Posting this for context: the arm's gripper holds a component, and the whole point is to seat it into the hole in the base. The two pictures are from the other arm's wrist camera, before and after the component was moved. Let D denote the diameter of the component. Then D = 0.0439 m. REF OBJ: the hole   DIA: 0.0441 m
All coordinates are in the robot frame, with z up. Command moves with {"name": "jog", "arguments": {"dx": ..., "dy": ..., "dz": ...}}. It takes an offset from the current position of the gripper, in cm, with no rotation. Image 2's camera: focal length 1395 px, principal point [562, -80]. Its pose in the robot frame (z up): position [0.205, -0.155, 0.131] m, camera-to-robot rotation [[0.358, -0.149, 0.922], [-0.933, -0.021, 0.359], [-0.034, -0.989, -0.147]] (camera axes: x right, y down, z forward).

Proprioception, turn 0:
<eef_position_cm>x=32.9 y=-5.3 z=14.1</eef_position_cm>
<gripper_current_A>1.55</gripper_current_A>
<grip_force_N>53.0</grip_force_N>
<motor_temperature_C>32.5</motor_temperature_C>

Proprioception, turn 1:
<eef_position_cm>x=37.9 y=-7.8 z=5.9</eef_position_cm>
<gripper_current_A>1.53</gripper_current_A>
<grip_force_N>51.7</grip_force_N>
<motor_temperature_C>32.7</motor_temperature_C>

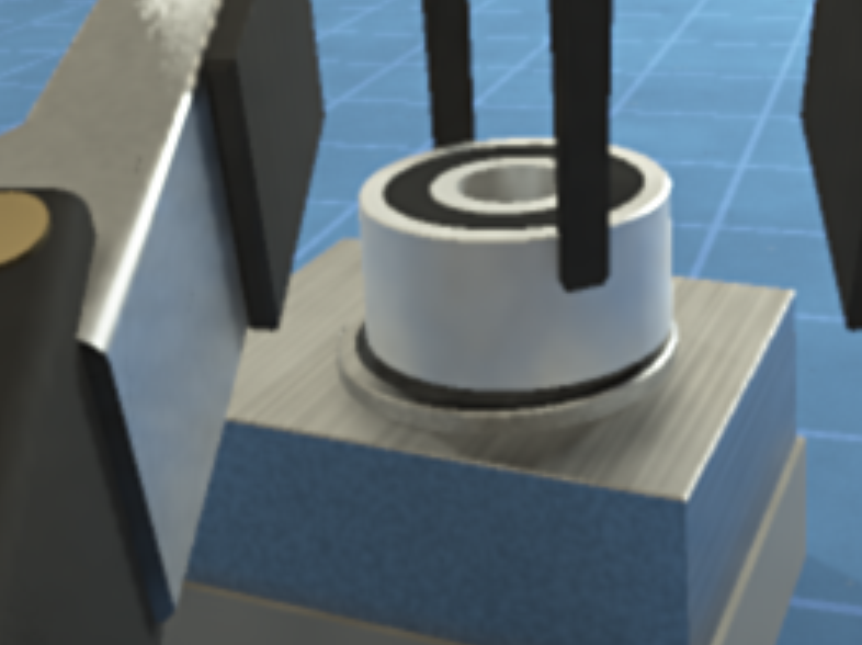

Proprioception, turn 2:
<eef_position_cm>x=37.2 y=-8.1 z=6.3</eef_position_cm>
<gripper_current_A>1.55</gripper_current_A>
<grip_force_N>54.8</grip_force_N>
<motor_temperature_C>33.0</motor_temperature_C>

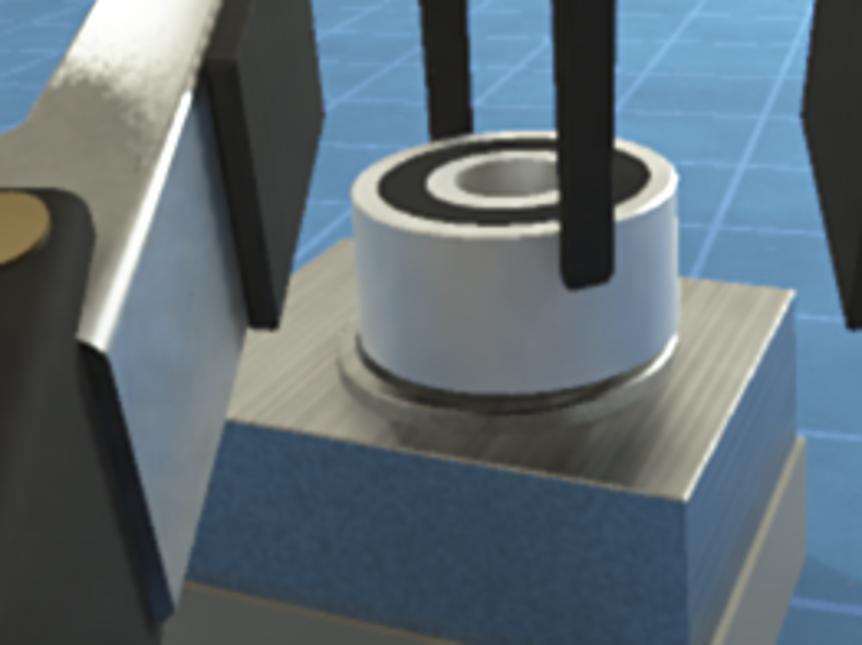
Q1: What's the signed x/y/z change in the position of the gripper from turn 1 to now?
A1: x=-0.7 y=-0.3 z=0.4
